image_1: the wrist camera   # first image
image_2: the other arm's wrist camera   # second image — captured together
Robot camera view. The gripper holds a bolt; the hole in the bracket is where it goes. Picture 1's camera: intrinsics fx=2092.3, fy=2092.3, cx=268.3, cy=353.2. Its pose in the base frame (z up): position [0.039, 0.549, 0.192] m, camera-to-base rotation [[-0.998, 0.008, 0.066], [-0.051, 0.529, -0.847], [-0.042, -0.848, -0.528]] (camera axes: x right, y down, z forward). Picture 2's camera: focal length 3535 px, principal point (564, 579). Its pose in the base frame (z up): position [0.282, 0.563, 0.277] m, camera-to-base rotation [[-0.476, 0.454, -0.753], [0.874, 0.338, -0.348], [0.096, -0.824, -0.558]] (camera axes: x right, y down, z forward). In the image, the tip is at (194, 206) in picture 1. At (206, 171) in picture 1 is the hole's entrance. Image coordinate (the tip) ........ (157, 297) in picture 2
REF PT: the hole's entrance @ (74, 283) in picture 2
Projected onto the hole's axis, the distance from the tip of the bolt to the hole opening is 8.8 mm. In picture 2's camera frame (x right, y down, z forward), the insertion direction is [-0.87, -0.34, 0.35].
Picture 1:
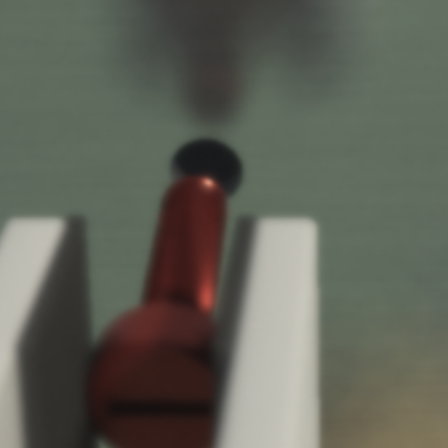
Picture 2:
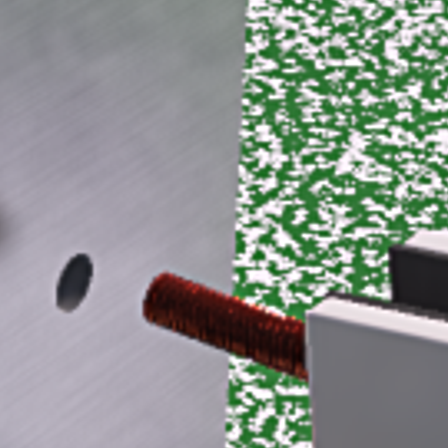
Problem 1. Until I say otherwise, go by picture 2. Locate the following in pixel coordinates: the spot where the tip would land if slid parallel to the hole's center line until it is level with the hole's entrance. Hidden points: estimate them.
(74, 266)
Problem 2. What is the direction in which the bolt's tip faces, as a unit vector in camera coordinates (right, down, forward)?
[-0.87, -0.34, 0.35]
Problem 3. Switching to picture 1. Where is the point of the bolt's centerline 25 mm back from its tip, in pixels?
(162, 395)
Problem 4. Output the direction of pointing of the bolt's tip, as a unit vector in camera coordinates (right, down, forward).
[0.05, -0.53, 0.85]
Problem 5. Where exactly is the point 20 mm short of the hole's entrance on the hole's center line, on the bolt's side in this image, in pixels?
(184, 305)
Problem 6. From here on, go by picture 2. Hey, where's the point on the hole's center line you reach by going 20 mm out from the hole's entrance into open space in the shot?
(264, 353)
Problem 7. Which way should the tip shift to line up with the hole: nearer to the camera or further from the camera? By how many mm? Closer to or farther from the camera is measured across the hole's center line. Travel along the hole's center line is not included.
further, 1 mm
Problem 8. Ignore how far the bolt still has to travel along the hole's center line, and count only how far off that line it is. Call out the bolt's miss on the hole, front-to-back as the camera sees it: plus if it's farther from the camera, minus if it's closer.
-1 mm
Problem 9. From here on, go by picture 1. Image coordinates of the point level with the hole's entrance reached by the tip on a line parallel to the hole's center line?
(204, 151)
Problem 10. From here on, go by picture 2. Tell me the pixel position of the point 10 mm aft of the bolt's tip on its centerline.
(253, 332)
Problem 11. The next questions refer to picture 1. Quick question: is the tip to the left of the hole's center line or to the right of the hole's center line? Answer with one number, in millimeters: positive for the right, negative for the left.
0
